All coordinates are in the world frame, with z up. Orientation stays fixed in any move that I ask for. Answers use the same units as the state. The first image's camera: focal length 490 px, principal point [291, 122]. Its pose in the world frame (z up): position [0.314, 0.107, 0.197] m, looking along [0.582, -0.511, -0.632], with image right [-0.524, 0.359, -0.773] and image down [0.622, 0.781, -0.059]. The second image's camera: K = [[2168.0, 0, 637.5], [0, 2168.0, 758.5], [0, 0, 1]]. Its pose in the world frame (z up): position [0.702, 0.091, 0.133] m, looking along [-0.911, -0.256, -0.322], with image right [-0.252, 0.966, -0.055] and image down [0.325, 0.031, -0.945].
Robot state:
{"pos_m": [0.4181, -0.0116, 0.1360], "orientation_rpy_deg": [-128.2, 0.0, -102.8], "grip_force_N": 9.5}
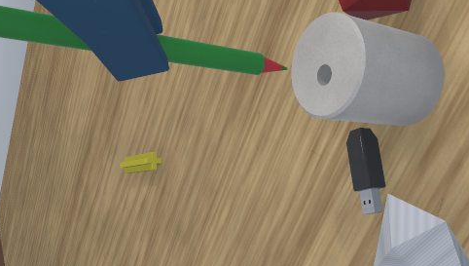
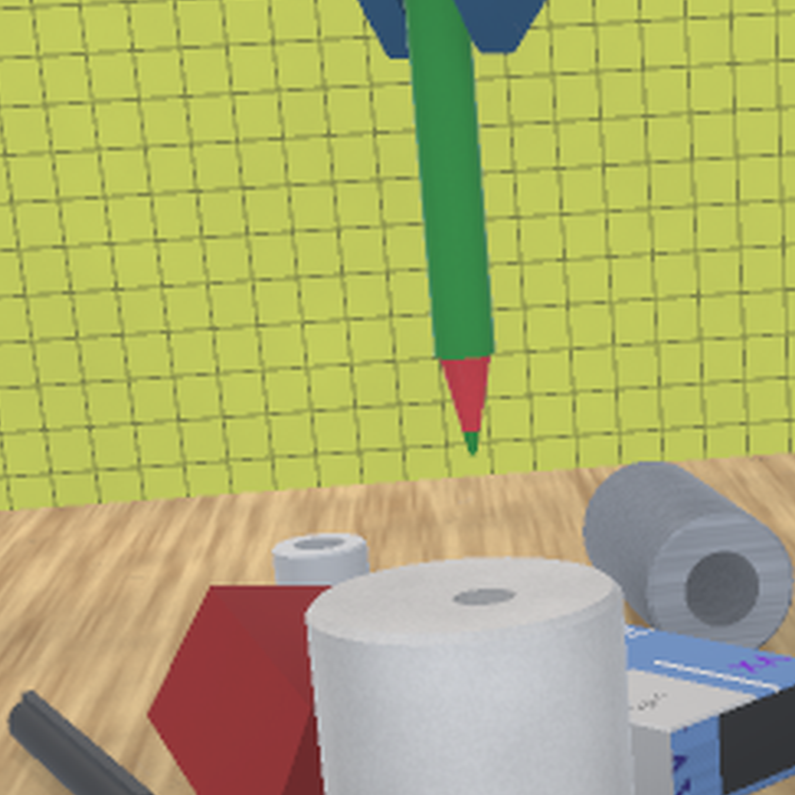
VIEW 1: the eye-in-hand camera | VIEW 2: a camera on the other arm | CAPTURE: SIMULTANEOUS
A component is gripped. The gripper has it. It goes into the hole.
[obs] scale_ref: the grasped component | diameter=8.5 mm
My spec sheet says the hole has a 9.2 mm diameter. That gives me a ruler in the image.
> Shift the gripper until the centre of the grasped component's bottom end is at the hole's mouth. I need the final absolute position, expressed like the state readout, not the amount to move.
[0.4182, -0.0116, 0.1155]
